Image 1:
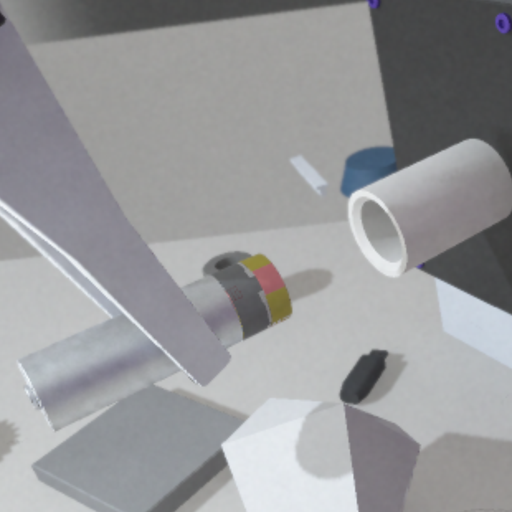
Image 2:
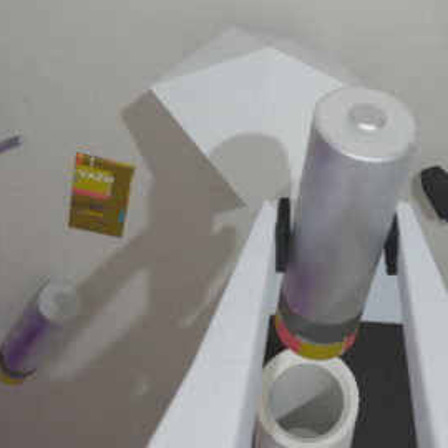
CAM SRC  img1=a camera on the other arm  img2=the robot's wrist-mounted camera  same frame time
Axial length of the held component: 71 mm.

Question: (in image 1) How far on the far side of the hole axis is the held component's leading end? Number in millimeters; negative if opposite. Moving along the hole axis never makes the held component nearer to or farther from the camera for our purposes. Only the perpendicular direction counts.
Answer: 0.2
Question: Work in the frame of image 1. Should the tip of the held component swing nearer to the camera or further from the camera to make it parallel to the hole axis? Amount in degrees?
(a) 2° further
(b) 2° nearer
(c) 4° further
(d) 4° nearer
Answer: c
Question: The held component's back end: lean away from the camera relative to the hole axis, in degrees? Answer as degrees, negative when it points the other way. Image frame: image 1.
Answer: 4
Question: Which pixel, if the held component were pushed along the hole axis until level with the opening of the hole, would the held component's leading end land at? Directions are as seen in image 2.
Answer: [307, 395]
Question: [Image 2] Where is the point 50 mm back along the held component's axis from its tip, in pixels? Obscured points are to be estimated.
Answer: [349, 189]
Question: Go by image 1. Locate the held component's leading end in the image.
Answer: [274, 285]
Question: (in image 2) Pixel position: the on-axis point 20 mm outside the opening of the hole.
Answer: [310, 358]
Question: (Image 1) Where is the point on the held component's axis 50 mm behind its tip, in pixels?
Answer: [109, 361]
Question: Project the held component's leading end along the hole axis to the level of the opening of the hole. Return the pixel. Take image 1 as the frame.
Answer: [376, 234]
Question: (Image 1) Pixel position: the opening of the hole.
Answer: [376, 234]
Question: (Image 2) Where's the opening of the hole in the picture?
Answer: [307, 395]
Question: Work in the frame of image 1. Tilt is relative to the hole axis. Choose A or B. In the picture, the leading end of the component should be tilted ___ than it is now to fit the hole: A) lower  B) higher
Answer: B
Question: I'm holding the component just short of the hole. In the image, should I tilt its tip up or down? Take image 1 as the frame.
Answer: Up
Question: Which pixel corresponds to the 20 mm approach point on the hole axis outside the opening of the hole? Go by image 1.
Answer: [324, 260]
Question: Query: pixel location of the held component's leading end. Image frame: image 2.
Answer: [315, 321]
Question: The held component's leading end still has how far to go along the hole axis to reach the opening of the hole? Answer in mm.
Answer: 37.9 mm
